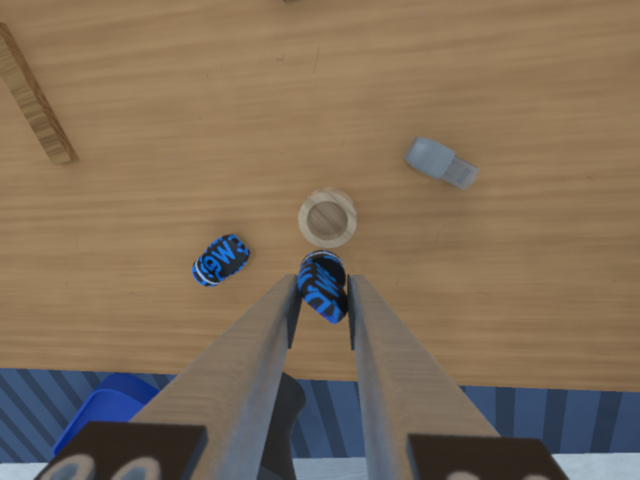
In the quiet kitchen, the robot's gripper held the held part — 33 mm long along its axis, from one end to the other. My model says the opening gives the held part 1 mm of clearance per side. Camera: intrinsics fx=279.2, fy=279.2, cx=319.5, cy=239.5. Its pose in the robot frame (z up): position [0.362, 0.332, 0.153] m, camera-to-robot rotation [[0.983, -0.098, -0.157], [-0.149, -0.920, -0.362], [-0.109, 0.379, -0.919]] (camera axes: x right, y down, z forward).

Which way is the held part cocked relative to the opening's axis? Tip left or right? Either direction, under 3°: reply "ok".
Left
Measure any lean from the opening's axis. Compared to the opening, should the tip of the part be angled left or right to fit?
Right.
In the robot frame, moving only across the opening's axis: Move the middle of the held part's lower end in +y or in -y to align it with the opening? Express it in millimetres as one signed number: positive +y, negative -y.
13.3
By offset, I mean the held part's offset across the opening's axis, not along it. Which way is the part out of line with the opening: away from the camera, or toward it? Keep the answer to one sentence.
It is out of line away from the camera.
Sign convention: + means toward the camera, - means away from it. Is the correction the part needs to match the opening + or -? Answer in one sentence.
The correction is +.
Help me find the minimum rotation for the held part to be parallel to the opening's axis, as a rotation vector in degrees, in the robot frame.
[3, -8, 0]
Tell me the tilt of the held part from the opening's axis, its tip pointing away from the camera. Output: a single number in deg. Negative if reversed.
5.8
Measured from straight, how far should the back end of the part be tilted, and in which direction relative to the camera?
5.8°, away from the camera
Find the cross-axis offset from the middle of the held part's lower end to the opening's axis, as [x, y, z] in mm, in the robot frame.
[2.1, 13.3, 0.0]
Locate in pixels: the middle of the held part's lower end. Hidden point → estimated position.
(321, 268)
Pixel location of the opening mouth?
(327, 221)
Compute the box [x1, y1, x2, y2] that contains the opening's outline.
[306, 201, 347, 240]
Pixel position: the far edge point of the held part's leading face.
(317, 284)
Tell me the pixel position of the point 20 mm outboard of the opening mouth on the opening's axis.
(323, 234)
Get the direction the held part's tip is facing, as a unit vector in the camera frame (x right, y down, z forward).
[-0.03, -0.31, 0.95]
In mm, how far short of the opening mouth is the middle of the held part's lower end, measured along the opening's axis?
27.6 mm
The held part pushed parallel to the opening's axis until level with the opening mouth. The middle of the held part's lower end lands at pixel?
(326, 244)
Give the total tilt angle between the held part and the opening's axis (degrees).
8.9
